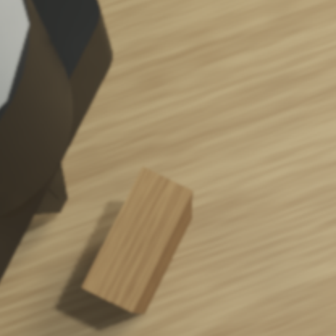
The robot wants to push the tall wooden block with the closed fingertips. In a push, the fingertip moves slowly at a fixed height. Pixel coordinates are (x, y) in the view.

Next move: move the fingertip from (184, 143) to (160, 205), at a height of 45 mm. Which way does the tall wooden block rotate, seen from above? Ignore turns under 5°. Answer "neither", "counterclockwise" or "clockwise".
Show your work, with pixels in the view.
In the view, it goes mostly down.
The center of mass is at (144, 249).
The push's line passes through the center of mass.
Pushing down, through the center of mass, slides it with almost no turn.
Answer: neither
